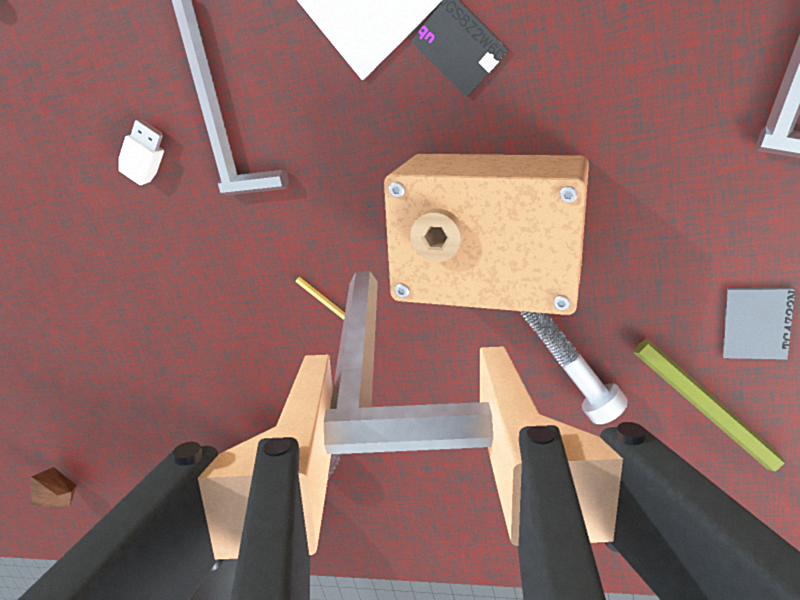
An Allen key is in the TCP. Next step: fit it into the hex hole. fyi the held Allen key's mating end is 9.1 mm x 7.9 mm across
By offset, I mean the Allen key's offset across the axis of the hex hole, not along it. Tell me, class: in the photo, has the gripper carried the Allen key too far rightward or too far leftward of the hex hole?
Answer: It has carried it too far leftward.

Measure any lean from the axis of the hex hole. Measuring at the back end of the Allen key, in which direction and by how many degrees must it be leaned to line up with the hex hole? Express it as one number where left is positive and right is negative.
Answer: +18°

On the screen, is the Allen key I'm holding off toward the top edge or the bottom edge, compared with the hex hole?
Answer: bottom

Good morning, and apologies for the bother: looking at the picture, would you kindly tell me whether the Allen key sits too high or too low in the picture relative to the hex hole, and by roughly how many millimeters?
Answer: Too low, by 2.0 mm

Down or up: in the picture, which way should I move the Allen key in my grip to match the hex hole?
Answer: up
